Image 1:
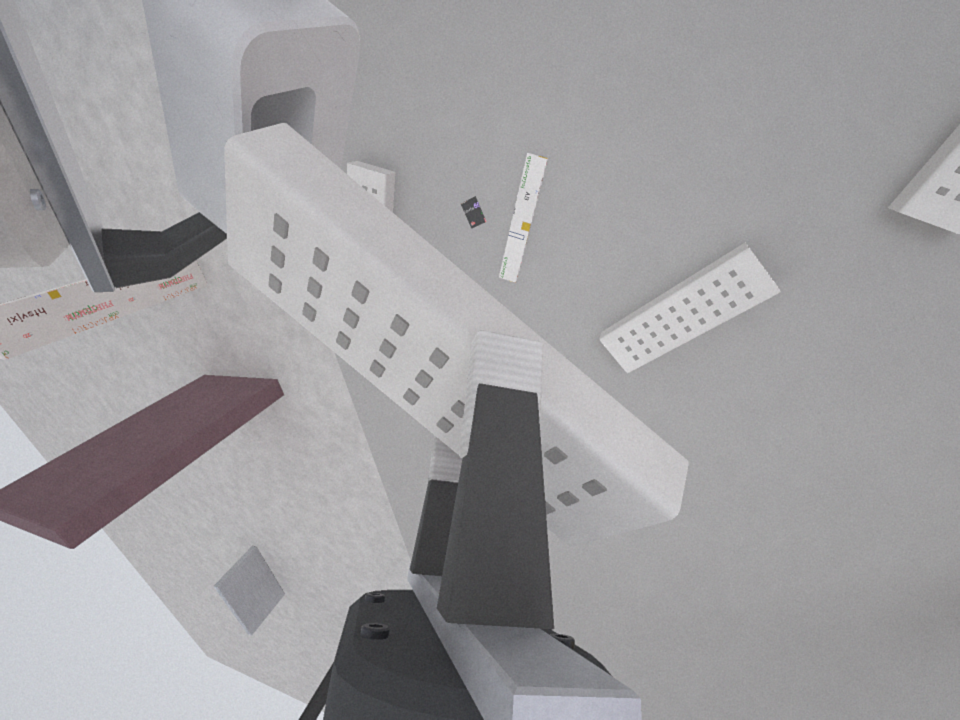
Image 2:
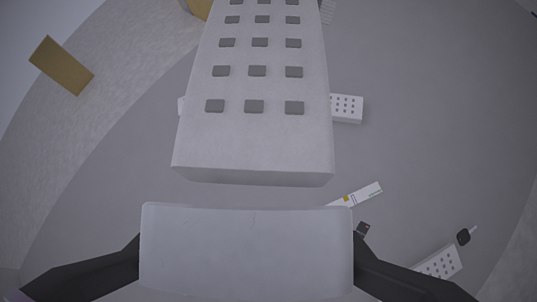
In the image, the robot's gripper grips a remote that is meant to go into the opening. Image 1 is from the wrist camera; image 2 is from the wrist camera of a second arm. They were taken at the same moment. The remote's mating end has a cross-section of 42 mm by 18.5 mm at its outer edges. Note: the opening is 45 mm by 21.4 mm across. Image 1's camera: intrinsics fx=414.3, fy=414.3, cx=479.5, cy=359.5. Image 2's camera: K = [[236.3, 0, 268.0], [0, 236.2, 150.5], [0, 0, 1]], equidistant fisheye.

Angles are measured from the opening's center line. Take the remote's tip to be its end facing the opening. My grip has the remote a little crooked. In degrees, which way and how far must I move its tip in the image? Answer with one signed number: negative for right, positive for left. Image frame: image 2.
-2°

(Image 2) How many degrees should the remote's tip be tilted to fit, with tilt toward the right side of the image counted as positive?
2°
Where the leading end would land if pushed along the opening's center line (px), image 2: (251, 205)

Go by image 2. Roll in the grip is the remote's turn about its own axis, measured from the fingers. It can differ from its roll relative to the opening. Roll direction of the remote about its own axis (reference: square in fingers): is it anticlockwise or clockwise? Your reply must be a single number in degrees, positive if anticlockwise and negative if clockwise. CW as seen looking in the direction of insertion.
-17

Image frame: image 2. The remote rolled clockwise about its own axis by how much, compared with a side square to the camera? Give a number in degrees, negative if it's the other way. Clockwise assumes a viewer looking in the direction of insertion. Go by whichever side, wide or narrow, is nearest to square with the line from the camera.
5
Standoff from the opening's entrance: 7.2 mm
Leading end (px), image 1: (256, 200)
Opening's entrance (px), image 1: (283, 168)
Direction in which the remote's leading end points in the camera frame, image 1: [-0.77, -0.64, -0.02]

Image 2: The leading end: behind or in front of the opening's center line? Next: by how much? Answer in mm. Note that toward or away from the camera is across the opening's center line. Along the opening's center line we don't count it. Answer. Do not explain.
In front, 16.1 mm

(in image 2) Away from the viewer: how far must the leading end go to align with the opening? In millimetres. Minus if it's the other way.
16.1
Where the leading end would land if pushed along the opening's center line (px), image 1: (235, 184)
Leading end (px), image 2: (252, 178)
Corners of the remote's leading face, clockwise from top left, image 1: (223, 137), (290, 120), (278, 243), (227, 268)
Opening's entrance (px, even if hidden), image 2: (256, 210)

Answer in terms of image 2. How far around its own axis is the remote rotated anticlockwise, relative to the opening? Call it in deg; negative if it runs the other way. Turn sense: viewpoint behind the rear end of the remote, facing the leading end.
-1

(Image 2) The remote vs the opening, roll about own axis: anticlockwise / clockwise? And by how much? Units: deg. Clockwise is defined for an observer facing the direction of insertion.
Clockwise, 1 degree
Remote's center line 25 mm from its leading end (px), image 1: (329, 261)

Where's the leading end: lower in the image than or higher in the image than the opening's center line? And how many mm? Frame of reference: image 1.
Lower, 11.7 mm

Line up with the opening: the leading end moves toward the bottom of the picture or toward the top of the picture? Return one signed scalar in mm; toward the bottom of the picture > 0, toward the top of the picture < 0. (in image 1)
-11.7

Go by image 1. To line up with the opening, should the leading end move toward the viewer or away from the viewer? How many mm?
Away, 11.1 mm

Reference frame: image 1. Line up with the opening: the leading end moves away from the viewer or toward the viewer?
Away
